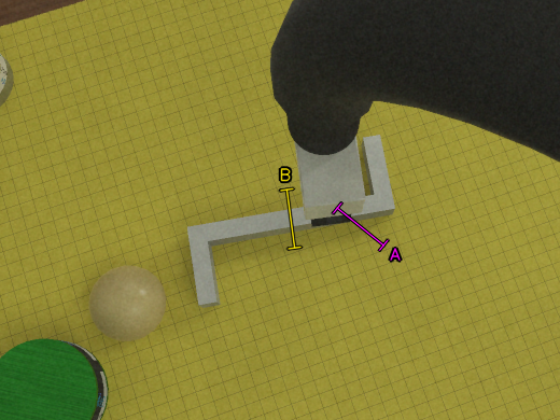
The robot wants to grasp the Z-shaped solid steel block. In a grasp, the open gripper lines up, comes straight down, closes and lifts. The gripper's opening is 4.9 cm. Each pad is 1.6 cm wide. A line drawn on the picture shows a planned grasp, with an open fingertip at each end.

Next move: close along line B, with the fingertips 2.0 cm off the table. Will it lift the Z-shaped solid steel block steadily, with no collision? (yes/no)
yes
